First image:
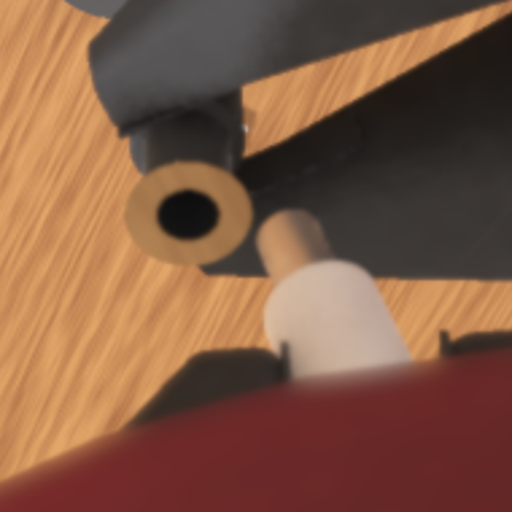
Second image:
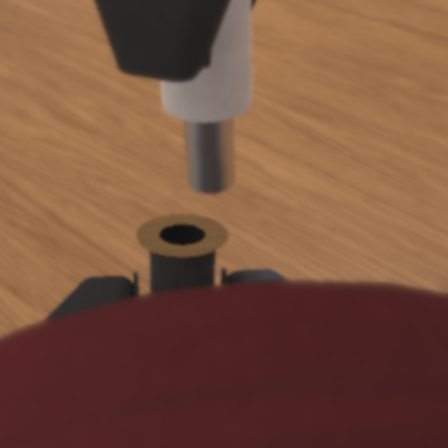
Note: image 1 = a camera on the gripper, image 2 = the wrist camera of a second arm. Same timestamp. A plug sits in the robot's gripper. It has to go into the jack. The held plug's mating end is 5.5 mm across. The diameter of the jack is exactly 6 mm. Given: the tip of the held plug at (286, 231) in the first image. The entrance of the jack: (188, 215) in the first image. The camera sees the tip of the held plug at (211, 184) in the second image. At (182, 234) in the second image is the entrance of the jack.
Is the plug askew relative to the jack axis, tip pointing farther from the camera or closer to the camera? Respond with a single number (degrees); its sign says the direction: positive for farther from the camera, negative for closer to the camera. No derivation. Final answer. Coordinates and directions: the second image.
10.7
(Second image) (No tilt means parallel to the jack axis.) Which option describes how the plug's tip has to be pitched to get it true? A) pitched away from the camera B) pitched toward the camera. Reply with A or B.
B
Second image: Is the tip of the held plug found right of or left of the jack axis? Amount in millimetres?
right, 3.4 mm
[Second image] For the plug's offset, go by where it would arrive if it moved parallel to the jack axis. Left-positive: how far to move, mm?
3.4 mm
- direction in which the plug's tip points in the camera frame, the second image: [0.07, 0.83, 0.55]
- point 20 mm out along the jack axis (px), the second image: (182, 84)
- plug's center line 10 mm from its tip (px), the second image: (207, 107)
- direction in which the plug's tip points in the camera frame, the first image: [-0.30, -0.52, 0.80]
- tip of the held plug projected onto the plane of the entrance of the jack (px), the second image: (210, 273)
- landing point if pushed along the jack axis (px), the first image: (278, 158)
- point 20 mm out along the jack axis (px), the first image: (189, 356)
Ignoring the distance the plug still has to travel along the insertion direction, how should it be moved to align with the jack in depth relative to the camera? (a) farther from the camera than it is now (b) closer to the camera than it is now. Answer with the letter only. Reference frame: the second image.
a
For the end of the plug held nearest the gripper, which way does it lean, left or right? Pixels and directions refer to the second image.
left
